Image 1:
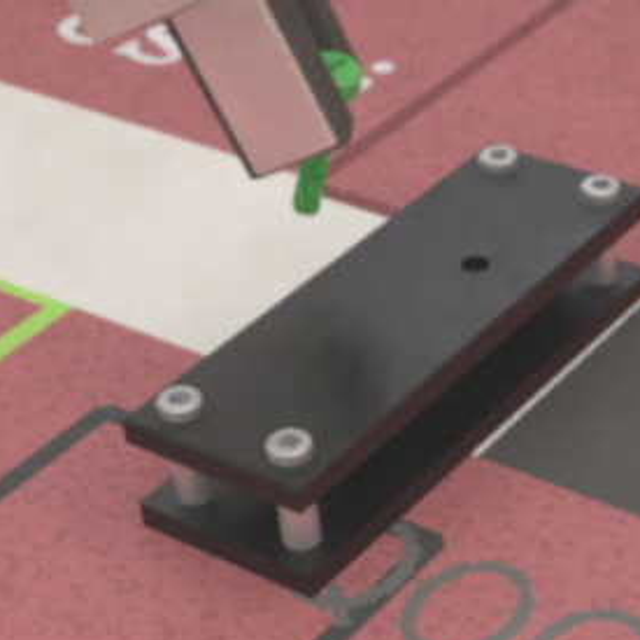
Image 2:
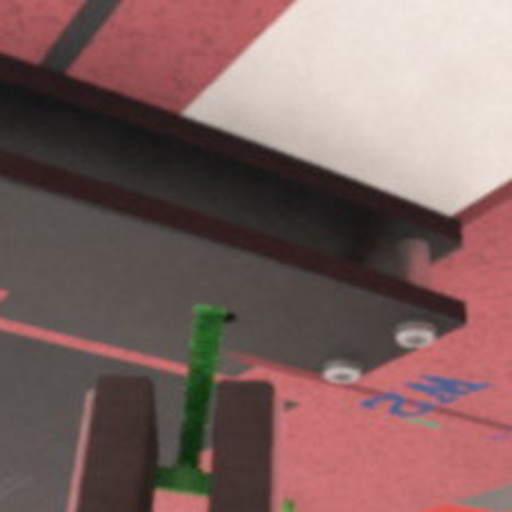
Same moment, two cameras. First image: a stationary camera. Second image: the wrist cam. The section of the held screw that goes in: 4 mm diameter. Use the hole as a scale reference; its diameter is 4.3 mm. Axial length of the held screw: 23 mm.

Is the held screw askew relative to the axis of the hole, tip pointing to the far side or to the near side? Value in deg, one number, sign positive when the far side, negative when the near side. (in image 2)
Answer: -16
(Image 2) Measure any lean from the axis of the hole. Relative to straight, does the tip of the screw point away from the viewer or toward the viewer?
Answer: toward
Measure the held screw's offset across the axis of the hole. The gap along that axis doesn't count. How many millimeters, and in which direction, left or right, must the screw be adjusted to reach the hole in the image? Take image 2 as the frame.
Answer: 2 mm, right
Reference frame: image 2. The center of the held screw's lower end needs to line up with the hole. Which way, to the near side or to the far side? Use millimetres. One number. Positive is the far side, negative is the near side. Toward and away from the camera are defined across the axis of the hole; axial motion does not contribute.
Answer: 23
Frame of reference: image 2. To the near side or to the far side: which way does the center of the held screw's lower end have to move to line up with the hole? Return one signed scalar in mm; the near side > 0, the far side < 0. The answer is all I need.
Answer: -23
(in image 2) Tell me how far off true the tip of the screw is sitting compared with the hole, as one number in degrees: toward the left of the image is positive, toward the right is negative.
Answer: -5°
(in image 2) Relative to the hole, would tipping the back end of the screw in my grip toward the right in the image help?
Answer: Yes
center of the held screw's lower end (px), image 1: (305, 208)
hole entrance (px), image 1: (475, 263)
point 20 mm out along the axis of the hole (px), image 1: (468, 133)
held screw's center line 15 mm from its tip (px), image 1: (324, 116)
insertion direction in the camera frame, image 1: [0.04, 0.72, 0.69]
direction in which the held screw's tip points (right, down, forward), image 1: [-0.23, 0.62, 0.75]
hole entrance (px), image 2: (222, 317)
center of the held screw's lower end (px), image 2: (210, 308)
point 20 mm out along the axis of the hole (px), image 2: (216, 448)
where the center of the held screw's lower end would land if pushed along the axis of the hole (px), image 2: (214, 240)
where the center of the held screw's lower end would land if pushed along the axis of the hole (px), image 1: (312, 268)
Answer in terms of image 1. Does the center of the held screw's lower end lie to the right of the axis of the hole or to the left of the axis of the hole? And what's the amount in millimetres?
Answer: left, 23 mm
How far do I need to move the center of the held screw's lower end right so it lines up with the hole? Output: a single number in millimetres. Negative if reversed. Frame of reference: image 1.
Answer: 23
